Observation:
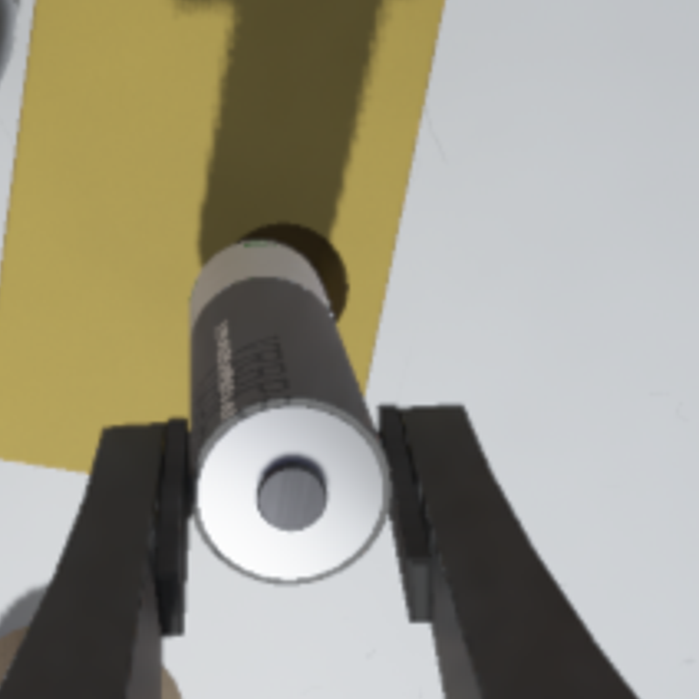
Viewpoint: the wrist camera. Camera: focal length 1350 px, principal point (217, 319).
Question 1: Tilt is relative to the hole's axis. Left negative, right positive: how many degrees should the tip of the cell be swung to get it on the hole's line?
2°
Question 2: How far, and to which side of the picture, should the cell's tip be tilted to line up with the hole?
2° to the right
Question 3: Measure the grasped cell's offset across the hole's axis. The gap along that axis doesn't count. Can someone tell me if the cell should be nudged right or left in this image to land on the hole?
It should be nudged right.
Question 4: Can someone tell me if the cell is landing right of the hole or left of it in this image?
It's landing left of it.
